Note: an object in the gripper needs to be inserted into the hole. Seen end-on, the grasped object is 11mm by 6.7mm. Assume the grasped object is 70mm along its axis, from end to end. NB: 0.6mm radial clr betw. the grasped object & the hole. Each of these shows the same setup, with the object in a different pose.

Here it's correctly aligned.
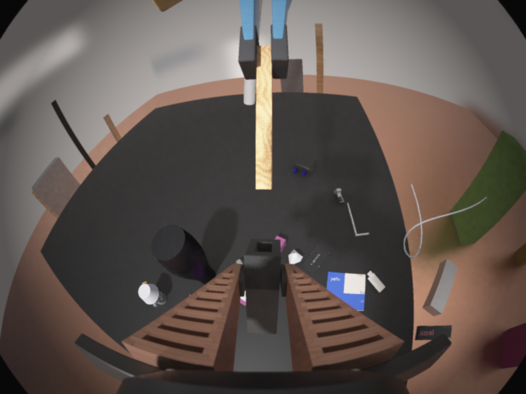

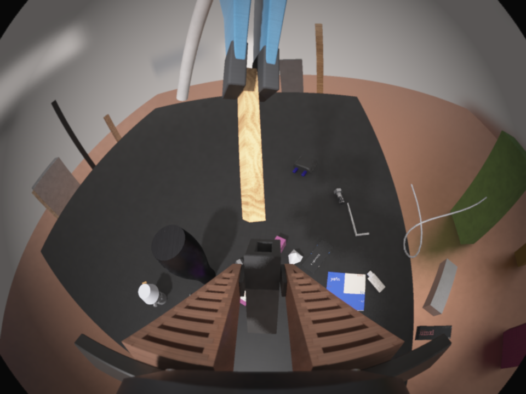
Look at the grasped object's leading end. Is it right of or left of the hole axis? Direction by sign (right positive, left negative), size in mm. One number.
-5
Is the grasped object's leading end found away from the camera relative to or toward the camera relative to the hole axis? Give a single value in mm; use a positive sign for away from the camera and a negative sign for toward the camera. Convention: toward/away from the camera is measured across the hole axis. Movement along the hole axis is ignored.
-9
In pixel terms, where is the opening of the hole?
(263, 246)
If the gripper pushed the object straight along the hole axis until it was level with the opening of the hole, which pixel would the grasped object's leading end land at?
(253, 253)

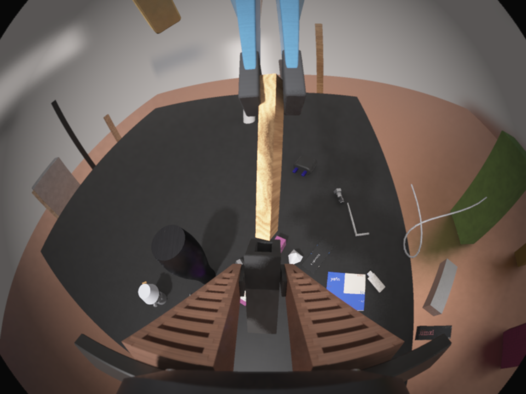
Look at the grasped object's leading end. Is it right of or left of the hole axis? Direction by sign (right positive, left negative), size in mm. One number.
1
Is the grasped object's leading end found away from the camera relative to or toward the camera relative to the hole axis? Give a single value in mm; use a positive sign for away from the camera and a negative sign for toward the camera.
-2
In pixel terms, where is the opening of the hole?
(263, 246)
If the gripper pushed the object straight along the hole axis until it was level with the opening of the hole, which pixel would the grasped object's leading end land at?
(266, 248)

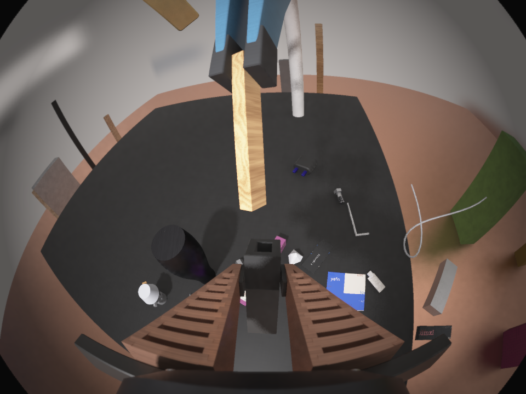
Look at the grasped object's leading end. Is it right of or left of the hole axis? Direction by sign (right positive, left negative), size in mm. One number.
-5
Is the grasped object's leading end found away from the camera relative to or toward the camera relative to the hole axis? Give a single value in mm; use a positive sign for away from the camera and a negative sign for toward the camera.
-1
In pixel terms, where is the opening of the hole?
(263, 246)
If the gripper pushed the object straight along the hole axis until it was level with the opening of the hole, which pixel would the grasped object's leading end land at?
(253, 247)

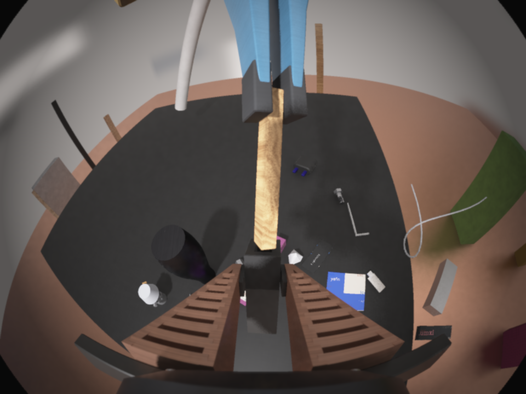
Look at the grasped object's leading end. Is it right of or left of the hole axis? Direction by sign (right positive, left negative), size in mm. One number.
0
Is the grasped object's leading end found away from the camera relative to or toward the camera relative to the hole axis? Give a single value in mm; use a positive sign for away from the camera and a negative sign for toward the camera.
-5
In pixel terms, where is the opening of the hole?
(263, 246)
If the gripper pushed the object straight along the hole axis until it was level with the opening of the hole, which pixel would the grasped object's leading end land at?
(264, 250)

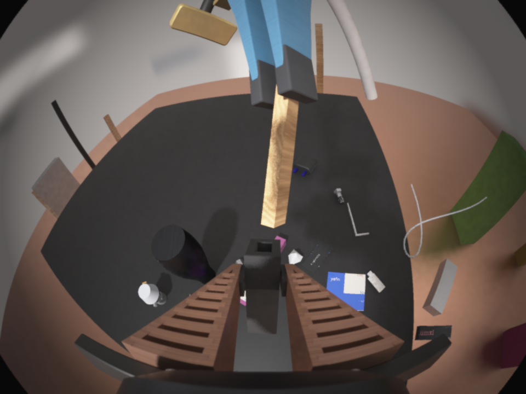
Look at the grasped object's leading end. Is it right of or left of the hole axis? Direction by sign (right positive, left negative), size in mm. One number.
4
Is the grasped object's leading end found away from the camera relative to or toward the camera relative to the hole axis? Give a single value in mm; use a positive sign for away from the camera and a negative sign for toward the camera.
-1
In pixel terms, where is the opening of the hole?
(263, 246)
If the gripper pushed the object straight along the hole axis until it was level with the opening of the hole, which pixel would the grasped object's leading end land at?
(272, 247)

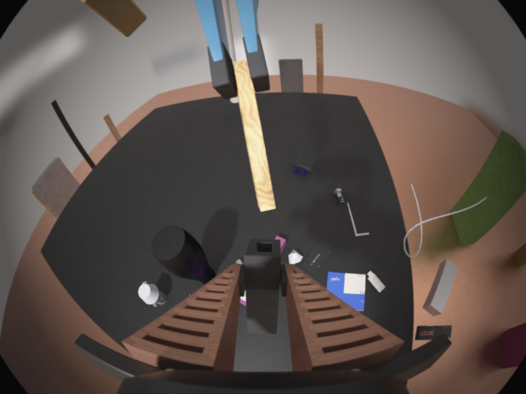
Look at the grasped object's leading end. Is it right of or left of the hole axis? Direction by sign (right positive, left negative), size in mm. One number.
1
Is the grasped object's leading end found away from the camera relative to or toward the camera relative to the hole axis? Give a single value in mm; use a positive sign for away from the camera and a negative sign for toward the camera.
1
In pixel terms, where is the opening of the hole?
(263, 246)
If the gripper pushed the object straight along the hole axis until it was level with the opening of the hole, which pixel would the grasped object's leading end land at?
(266, 245)

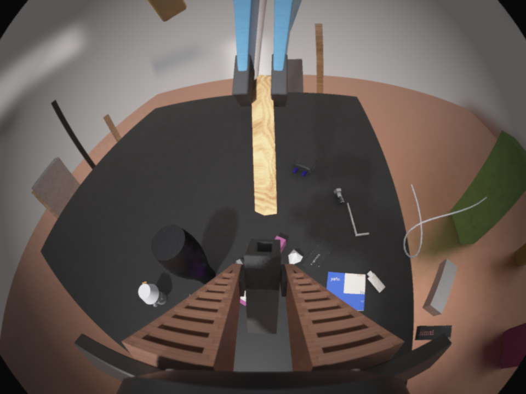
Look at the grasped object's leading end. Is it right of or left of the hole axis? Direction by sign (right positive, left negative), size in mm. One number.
1
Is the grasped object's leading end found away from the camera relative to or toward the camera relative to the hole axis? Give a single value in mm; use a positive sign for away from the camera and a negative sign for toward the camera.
7
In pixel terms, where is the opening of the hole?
(263, 246)
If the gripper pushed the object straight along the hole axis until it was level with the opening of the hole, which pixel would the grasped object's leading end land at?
(265, 241)
